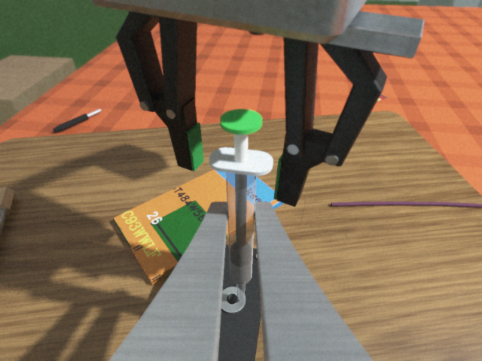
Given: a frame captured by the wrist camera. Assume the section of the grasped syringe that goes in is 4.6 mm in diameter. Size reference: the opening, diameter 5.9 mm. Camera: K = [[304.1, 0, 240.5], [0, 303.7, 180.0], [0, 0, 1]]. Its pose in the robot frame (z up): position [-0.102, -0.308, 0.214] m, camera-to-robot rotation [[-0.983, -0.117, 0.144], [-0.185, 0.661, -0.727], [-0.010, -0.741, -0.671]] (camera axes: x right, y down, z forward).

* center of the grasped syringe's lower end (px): (241, 297)
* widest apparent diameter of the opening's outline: 11 px
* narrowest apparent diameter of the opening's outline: 10 px
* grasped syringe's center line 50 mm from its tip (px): (241, 237)
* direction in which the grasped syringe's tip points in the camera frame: [0.00, 0.75, 0.66]
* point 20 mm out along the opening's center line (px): (230, 279)
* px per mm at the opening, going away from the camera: 1.8
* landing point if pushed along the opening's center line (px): (241, 300)

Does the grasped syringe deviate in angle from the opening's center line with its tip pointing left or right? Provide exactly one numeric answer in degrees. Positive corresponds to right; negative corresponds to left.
-1

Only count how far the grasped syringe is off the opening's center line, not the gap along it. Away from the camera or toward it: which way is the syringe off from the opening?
toward

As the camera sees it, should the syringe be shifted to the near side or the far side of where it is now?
the far side

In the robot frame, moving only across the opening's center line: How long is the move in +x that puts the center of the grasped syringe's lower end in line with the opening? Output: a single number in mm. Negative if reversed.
5

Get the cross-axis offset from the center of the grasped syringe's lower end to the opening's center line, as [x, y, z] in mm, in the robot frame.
[4.8, 0.1, 0.0]

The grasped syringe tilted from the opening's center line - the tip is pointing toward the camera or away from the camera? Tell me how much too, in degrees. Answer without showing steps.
toward, 1°

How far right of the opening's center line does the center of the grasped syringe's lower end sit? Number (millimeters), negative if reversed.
5

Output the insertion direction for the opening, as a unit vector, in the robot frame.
[0.00, 0.00, -1.00]
